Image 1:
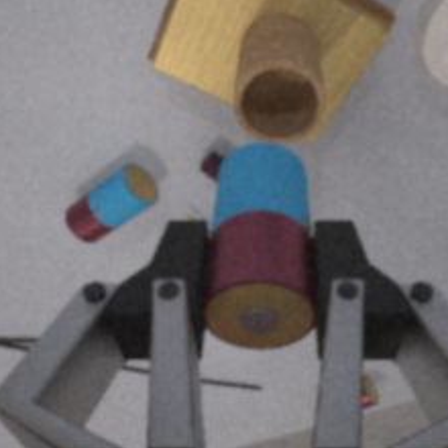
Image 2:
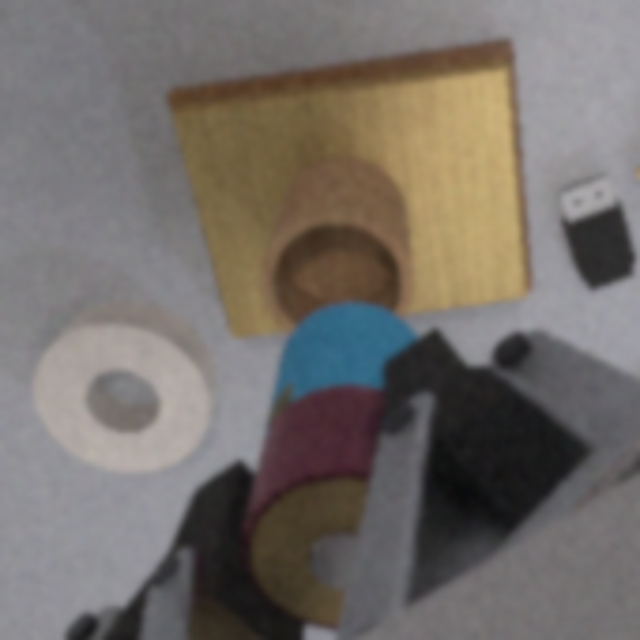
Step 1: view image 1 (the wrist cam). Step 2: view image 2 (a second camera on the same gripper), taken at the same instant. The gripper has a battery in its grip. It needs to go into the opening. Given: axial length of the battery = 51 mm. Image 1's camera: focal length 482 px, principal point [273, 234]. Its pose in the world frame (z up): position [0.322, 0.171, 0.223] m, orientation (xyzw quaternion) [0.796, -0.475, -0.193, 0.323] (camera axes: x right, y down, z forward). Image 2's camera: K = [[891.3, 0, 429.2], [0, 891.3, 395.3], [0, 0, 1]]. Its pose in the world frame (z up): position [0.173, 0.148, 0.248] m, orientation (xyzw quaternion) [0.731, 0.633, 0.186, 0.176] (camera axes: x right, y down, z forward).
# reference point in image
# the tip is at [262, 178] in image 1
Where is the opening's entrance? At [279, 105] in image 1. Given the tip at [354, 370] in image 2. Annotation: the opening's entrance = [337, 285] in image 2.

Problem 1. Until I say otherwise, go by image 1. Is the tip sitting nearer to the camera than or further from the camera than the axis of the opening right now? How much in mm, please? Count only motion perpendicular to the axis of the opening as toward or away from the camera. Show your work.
Image 1: tip at [262, 178], opening at [279, 105]
Image 2: tip at [354, 370], opening at [337, 285]
Let g be the gap along the axis, d the offset away from image 1's camera, and s the offset to the right in image 1
s ≈ -5.3 mm
In image 1 it looks 20.8 mm out along the axis: 0.49 g + 0.87 d + 0.03 s = 20.8
In image 2 it looks 14.4 mm out along the axis: 0.38 g - 0.66 d + 0.64 s = 14.4
Solving: g = 44.8 mm, d = -1.2 mm
Answer: Nearer, 1.2 mm
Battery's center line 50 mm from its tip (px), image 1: [259, 318]
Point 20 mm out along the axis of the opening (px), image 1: [280, 135]
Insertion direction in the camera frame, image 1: [0.00, -0.70, 0.72]
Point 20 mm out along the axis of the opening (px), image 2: [333, 323]
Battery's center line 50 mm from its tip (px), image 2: [345, 556]
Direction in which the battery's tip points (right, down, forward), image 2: [-0.05, -0.49, 0.87]
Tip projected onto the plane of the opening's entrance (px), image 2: [359, 274]
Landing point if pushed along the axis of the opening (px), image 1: [264, 102]
